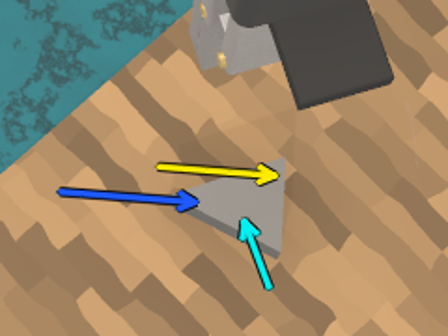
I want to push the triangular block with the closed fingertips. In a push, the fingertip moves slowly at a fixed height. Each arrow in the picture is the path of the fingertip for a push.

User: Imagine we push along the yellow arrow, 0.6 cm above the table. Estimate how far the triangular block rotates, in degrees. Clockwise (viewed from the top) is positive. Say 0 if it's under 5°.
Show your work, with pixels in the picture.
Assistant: The push goes from (159, 166) to (274, 175).
In the picture, it goes mostly right.
The center of mass is at (243, 205).
The push's line passes above the center of mass.
Pushing right, above the center of mass, turns it clockwise.
Answer: 10
